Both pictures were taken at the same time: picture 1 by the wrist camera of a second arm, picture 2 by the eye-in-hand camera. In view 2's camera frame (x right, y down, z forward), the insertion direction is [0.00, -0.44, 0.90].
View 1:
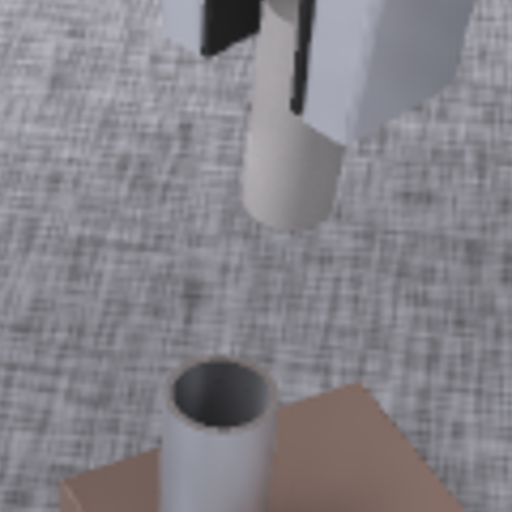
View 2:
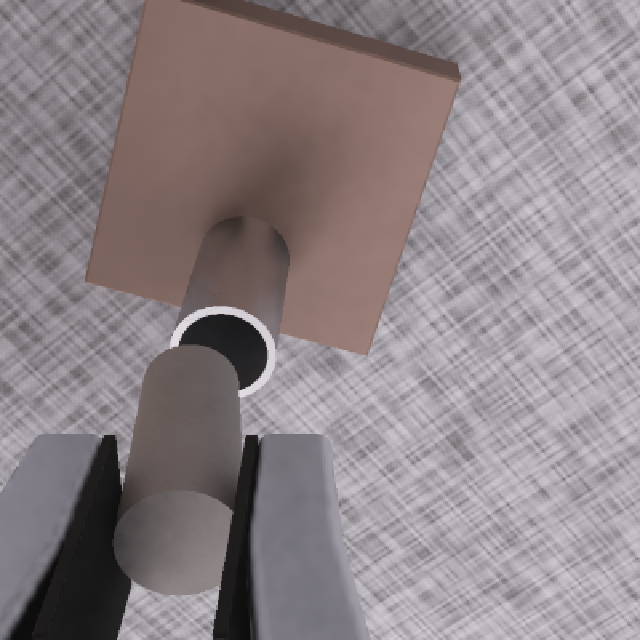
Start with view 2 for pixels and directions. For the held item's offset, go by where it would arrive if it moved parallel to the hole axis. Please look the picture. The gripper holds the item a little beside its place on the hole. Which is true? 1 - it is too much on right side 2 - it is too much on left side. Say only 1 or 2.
2
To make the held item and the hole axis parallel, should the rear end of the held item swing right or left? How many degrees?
5° left
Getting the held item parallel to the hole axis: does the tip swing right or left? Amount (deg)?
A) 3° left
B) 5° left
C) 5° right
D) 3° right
C
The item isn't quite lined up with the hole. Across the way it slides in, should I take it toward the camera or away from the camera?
away
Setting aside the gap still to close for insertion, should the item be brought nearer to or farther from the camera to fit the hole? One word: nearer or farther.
farther
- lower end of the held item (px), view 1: (287, 198)
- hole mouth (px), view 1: (221, 393)
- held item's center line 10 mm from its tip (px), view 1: (296, 145)
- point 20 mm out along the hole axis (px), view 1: (228, 294)
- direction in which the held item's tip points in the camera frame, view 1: [-0.07, 0.58, 0.81]
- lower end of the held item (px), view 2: (191, 386)
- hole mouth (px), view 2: (222, 353)
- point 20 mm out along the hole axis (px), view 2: (209, 415)
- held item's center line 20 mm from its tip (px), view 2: (185, 466)
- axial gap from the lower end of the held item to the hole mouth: 0.0312 m
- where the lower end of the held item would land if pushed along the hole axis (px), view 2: (215, 290)
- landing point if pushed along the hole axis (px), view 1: (272, 357)
